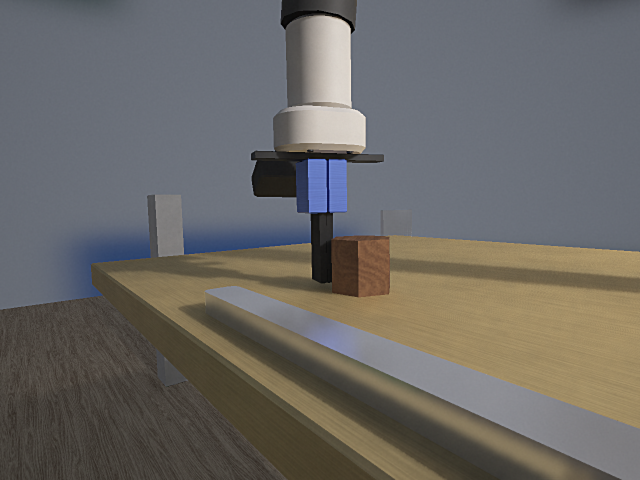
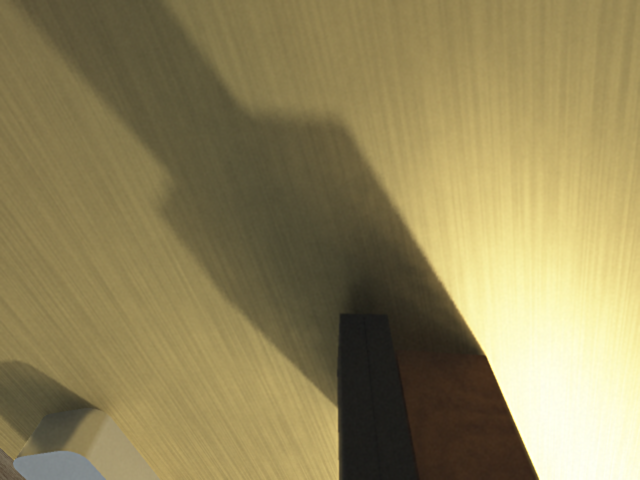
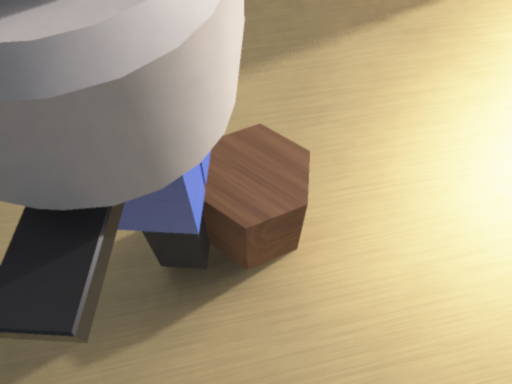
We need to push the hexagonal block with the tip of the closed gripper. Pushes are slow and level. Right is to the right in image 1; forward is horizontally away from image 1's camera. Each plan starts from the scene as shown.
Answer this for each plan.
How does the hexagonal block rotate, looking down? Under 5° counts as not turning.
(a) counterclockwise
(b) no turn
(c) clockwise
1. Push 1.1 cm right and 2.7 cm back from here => a
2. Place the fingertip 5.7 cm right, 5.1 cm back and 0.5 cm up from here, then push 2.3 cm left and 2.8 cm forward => b
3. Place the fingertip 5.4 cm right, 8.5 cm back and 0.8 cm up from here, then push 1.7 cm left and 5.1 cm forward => b
